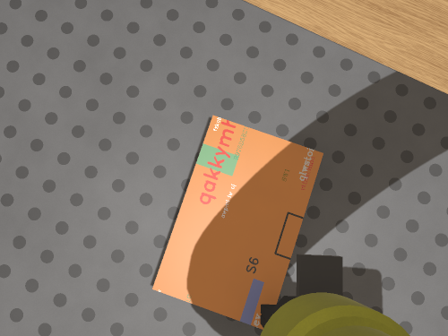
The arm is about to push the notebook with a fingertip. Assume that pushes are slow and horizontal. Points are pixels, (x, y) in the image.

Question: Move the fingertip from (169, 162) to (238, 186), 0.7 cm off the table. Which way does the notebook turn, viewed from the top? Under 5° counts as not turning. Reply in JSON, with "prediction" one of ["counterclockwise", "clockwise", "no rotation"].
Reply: {"prediction": "clockwise"}
